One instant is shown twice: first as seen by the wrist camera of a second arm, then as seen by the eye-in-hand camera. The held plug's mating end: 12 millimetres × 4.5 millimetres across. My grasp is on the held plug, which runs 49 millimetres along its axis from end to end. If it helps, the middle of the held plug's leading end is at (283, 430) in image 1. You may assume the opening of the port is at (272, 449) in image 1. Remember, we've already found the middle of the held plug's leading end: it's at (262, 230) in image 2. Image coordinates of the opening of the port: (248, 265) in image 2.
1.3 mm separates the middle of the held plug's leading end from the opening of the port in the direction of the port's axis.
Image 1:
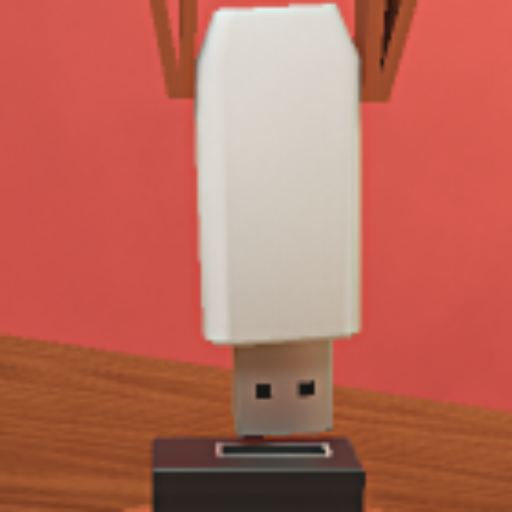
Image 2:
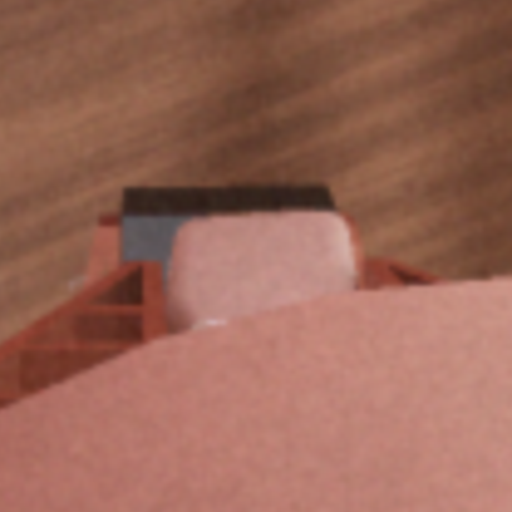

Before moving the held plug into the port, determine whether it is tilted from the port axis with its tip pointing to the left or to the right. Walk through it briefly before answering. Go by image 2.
Tip at (262, 230)
30 mm back along its center line: (261, 297)
If it were straight, that would be at (276, 296)
The difference has a component of 14.8 px to the left
At about 10.07 px/mm, that's 14.8 / 10.07 = 1.5 mm
Its rear end leans asin(1.5 / 30) = 3° that way, so its tip points to the right
Answer: Right

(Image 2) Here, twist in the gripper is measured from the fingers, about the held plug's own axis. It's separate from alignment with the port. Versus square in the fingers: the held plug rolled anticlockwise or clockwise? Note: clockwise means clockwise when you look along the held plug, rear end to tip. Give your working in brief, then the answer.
Across its tip, its midline runs from (210, 233) to (315, 227)
Square in the fingers, that would run from (210, 229) to (315, 230)
So it's rolled about 4° anticlockwise
Answer: Anticlockwise

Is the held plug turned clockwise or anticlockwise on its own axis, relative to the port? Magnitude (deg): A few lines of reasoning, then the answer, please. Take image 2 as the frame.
Across its tip, its midline runs from (210, 233) to (315, 227)
Matched to the port, that would run from (210, 230) to (315, 230)
So it's rolled about 4° anticlockwise
Answer: Anticlockwise, 4°

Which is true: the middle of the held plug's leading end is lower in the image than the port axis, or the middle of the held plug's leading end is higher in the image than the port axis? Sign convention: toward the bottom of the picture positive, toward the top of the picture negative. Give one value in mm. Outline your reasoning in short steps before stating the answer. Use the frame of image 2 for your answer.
Tip at (262, 230), port at (248, 265)
Gap along the axis ≈ 1.3 mm
Pushed straight in, it lands at (262, 228)
Its miss has a component of 37.1 px toward the top of the picture
Scale that way ≈ 8.47 px/mm
Offset = 37.1 / 8.47 = 4.4 mm
Answer: -4.4
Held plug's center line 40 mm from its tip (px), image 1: (276, 95)
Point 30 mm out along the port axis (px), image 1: (280, 198)
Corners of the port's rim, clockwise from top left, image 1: (220, 444), (322, 444), (326, 455), (222, 455)
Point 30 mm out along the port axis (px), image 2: (259, 335)
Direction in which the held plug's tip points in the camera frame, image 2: [0.08, -0.31, 0.95]
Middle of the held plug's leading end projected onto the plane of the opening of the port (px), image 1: (282, 440)
